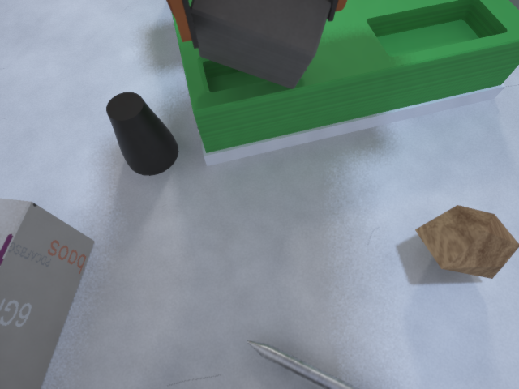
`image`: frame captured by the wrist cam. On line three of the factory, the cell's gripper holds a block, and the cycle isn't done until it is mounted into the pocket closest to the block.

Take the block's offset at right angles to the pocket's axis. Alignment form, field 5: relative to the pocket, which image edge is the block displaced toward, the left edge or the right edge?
Right edge
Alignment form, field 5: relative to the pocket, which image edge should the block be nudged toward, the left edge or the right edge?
Left edge
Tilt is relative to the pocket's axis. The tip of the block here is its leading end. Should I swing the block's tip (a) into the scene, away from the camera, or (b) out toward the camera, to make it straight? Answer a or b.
b
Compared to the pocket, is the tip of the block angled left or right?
Left.
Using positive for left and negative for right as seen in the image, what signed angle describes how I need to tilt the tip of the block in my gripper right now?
-6°
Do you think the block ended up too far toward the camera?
Yes
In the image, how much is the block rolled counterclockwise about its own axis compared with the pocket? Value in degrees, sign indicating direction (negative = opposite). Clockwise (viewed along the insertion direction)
-31
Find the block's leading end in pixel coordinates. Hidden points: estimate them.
(253, 52)
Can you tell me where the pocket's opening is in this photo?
(251, 63)
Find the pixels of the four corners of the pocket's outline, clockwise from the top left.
(201, 58), (290, 40), (303, 69), (209, 89)
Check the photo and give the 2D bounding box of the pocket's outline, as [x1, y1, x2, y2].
[201, 40, 303, 89]
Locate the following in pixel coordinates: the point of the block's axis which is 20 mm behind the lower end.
(258, 28)
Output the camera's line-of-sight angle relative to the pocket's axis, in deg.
49
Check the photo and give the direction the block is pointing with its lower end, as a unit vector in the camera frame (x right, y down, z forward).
[-0.09, -0.02, 1.00]
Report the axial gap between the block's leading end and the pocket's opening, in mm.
8.4
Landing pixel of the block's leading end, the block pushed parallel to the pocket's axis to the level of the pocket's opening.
(254, 68)
